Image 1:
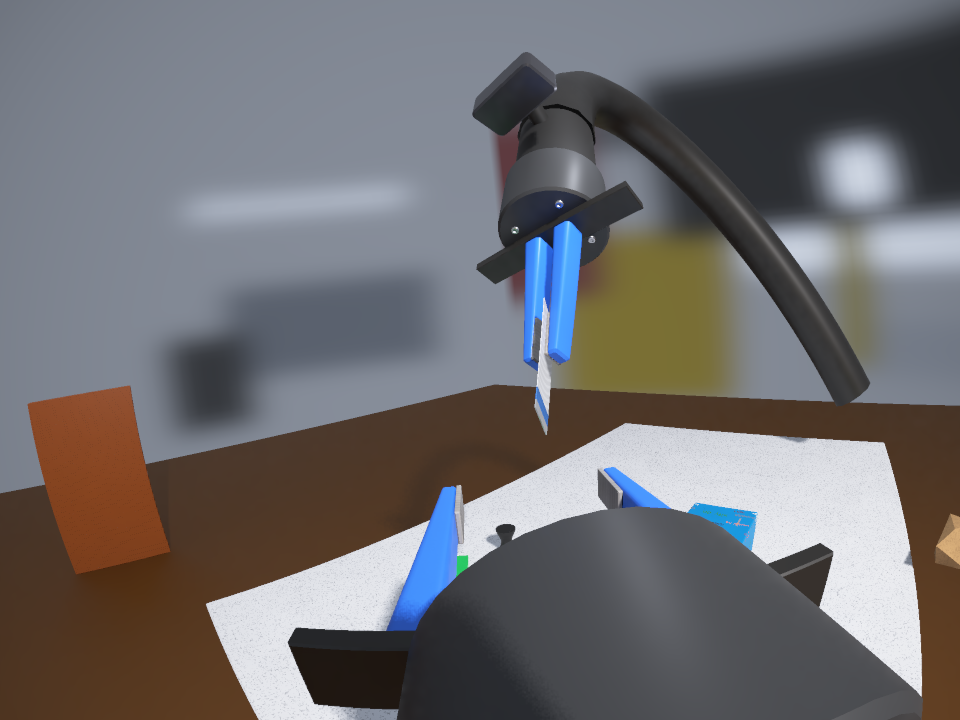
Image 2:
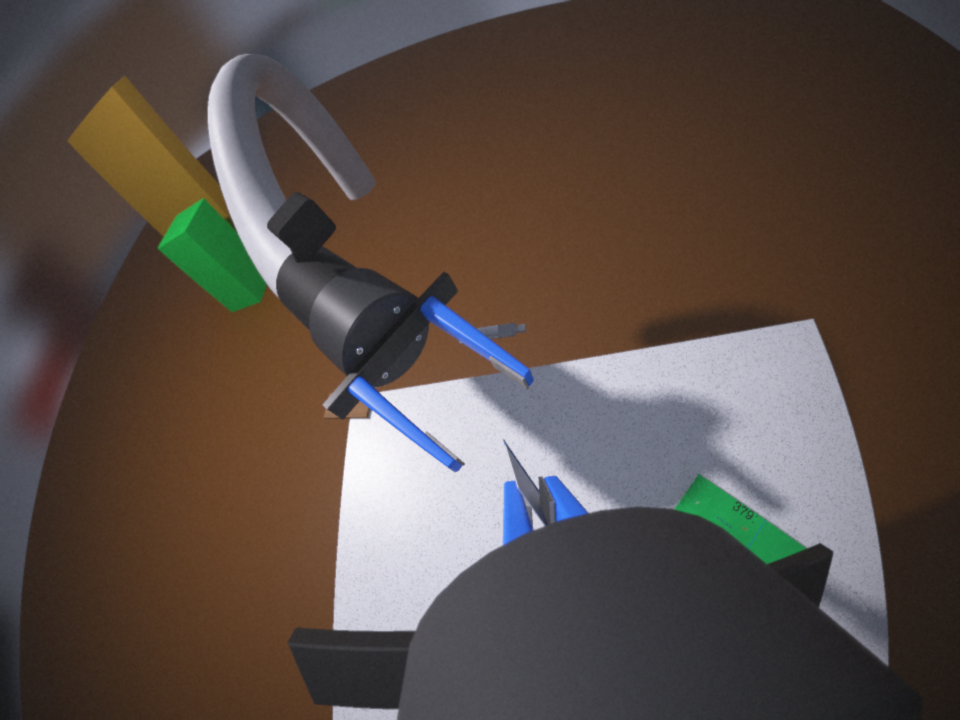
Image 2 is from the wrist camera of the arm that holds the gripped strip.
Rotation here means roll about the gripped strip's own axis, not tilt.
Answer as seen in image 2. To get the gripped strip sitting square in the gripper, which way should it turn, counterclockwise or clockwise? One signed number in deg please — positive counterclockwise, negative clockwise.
-27.9
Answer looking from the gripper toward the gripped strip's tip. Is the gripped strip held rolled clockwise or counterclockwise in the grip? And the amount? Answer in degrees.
27.9° counterclockwise
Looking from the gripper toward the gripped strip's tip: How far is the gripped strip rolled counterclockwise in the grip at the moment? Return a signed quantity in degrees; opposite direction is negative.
27.9
